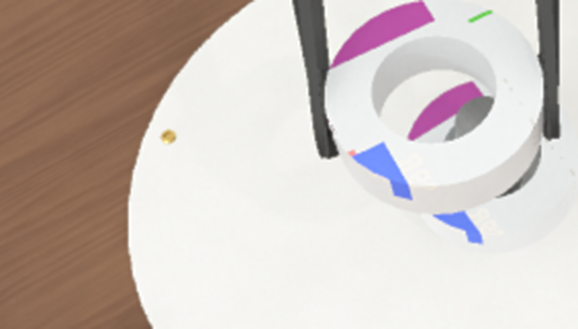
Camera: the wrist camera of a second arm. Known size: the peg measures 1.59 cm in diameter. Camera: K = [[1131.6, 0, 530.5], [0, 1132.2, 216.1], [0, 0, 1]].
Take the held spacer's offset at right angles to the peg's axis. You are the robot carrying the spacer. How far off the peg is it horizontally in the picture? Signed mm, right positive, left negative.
-10.6 mm
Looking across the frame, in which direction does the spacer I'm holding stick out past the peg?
To the left.
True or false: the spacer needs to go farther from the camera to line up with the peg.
True
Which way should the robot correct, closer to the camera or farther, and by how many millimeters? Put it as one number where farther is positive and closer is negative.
+14.2 mm
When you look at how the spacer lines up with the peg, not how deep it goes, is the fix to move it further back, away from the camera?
Yes
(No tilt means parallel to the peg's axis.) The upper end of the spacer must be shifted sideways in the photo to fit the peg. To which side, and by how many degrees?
Left, 3°
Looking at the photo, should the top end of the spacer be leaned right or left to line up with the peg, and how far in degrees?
Left, 3°
